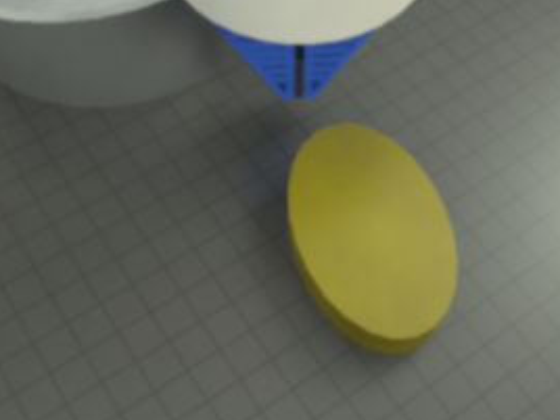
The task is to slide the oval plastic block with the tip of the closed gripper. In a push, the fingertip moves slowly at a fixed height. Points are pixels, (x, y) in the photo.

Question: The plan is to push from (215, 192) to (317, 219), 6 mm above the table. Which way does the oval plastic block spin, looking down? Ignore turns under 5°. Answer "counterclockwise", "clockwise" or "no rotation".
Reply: no rotation
